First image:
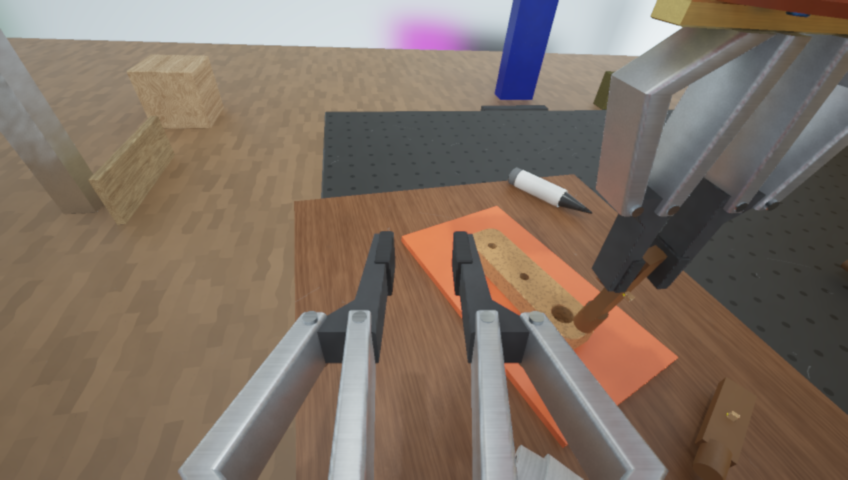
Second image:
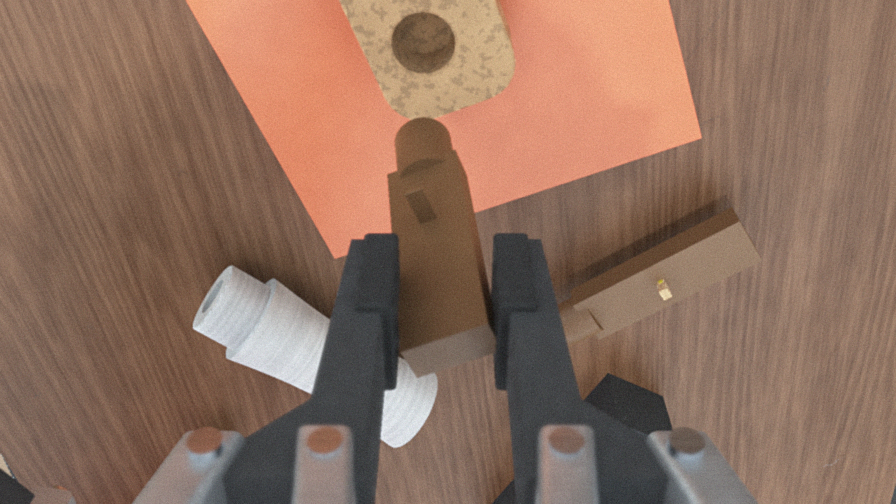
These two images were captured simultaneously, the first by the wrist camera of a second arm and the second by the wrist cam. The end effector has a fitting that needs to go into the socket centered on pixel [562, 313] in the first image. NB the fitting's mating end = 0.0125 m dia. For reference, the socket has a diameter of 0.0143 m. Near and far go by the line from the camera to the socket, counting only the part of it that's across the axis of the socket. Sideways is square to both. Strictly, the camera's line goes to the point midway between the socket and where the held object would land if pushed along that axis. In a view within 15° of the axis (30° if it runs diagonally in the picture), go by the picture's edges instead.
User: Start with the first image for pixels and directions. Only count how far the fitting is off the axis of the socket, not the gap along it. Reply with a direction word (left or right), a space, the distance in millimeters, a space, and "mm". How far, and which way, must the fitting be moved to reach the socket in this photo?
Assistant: left 13 mm
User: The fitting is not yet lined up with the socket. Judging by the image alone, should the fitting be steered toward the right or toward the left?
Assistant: Toward the left
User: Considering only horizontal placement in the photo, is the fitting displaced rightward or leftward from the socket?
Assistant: It's displaced rightward.
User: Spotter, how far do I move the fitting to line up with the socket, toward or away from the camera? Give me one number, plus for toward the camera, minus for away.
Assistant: -12 mm
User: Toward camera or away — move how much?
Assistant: 12 mm away from the camera.
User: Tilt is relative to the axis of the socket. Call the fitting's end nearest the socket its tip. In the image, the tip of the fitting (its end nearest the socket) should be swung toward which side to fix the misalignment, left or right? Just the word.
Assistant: right
